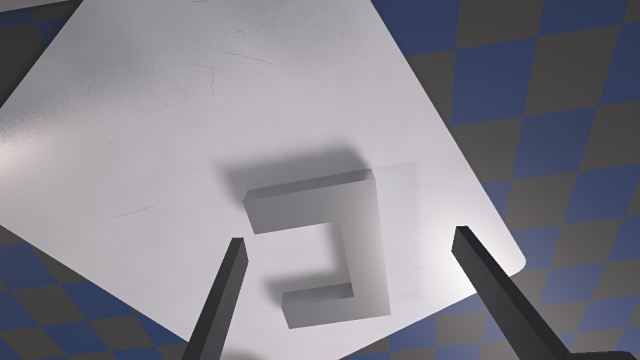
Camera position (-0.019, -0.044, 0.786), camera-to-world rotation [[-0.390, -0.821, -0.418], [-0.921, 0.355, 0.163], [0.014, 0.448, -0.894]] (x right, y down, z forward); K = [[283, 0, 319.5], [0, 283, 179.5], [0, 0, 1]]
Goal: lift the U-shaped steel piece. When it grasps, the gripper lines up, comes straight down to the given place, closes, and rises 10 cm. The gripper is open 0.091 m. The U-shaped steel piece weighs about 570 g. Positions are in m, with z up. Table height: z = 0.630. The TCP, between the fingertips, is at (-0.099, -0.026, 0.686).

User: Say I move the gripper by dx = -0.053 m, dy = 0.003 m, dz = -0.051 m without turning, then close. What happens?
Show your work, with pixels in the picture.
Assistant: Open fingertips: (297, 255) and (430, 248)
Their height above the table: 0.005 m
Way in: clear.
The fingers overlap it by 0.009 m from their tips.
Width at the pads: 0.026 m
Once gripped, the pads press on it about 5° from head-on.
Weight: about 570 g
Center of mass: (336, 256), 0.020 m horizontally from the middle of where it's gripped
The pads can hold that.
Answer: It's held firmly, and lifts cleanly.

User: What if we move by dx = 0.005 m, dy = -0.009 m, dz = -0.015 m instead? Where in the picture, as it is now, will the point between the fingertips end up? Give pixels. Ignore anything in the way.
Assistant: (359, 209)

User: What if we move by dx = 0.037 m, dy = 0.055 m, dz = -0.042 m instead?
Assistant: (224, 175)
